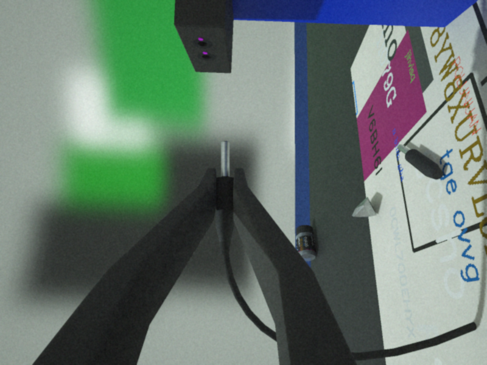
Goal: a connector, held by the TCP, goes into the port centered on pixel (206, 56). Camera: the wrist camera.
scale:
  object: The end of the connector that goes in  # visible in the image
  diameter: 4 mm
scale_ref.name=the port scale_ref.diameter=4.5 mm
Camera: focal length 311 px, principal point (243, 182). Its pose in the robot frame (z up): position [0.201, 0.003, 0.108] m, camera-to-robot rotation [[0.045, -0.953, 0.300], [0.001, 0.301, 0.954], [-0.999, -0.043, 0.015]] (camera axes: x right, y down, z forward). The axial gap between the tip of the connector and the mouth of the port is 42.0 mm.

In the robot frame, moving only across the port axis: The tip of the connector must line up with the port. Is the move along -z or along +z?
+z

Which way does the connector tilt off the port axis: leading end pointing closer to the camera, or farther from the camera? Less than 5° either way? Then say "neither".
neither

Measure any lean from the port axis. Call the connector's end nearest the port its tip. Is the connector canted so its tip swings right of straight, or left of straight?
Left

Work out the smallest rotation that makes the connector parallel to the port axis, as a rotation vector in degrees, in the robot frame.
[1, 2, -3]

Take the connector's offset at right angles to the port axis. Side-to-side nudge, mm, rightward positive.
-11.2 mm

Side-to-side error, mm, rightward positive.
11.2 mm
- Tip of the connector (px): (225, 141)
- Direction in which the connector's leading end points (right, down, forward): [0.00, -1.00, 0.07]
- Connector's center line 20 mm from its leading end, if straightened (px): (223, 181)
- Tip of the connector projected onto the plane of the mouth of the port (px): (229, 57)
